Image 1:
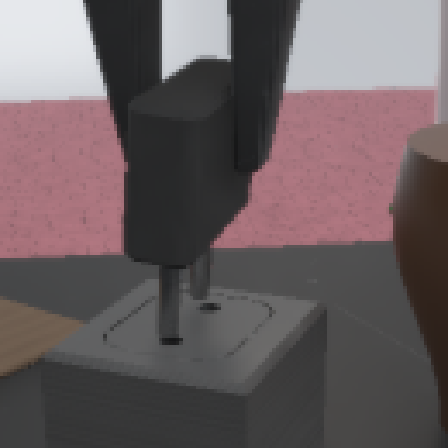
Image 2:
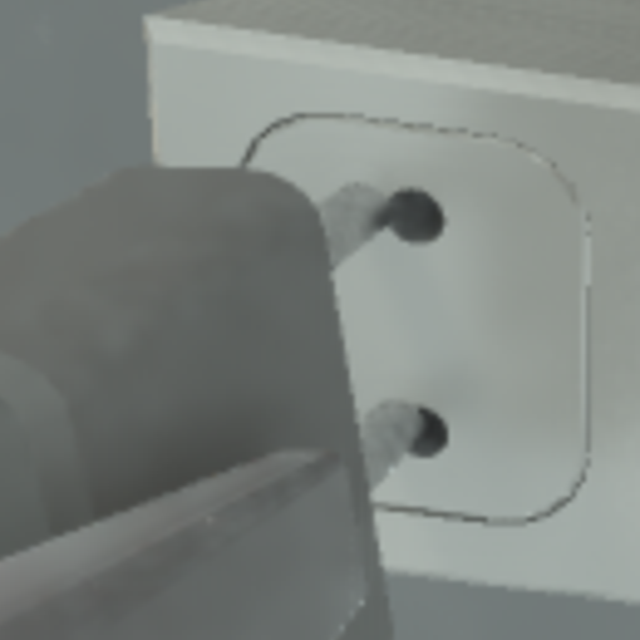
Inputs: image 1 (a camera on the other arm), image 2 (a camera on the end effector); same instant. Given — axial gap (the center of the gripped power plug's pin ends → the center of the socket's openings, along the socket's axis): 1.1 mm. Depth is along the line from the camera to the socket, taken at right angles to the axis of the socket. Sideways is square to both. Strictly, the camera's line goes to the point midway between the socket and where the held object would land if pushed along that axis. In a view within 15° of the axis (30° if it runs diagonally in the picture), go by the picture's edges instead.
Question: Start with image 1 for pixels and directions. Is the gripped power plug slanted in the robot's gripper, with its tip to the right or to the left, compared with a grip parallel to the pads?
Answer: Left

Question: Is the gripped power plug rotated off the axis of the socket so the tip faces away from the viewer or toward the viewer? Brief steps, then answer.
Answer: If it were straight, the gripped power plug would be seen about 68° from end-on
It's seen about 63° from end-on
Its tail end leans 68 - 63 = 5° toward the viewer, so its tip points away from the viewer
Answer: Away

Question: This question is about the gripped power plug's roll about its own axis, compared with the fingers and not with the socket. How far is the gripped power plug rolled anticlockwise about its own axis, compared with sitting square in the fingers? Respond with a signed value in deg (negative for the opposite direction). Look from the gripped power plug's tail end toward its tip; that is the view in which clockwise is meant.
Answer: -4

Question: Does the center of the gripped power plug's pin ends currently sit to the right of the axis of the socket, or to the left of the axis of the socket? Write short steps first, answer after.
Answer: Tip at (183,315), socket at (190,323)
Gap along the axis ≈ 1.1 mm
Pushed straight in, it lands at (183,320)
Its miss has a component of 7.3 px to the left
Scale that way ≈ 4.93 px/mm
Offset = 7.3 / 4.93 = 1.5 mm
Answer: Left

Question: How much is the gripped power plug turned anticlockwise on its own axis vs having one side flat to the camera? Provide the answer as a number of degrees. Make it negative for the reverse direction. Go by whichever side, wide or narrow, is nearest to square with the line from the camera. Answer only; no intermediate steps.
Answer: -18

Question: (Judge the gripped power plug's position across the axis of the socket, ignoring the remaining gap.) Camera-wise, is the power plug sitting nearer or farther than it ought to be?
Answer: farther

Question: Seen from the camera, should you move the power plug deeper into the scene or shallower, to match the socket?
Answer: Shallower

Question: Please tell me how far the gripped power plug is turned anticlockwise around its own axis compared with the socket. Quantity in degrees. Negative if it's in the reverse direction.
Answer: 5

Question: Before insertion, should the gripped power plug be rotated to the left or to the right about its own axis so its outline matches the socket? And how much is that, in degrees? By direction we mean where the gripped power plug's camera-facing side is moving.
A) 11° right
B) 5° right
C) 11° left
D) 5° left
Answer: D

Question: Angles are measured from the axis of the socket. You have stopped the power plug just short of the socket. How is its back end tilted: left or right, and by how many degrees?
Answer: Right, 4°

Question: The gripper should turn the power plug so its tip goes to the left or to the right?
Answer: So the tip goes to the right.
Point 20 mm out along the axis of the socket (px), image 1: (189,229)
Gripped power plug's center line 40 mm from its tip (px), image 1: (195,127)
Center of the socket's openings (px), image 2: (417,326)
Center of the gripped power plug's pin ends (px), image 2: (382,316)
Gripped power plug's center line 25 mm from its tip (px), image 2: (211,469)
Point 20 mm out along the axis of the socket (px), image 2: (257,427)
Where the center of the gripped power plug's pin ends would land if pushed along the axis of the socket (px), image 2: (390,311)

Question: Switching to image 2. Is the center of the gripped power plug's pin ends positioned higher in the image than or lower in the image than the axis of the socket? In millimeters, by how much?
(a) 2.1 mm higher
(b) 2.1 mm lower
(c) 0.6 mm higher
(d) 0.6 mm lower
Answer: a

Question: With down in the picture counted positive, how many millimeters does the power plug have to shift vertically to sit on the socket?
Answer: 2.1 mm
